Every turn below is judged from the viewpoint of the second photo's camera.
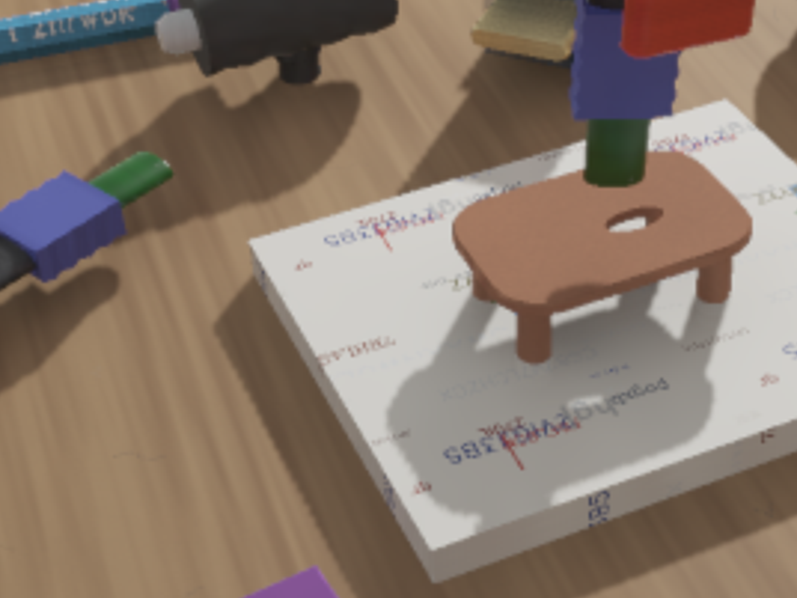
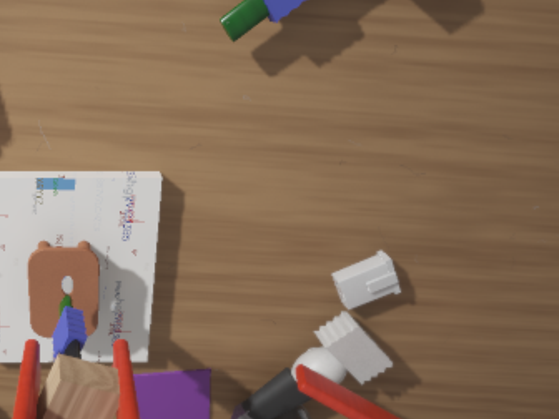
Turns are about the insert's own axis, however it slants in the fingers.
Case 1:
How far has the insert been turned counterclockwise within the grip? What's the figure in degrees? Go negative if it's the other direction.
-21
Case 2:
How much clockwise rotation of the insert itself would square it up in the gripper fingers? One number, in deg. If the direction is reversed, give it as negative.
-21
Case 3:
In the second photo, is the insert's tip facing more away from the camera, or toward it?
away
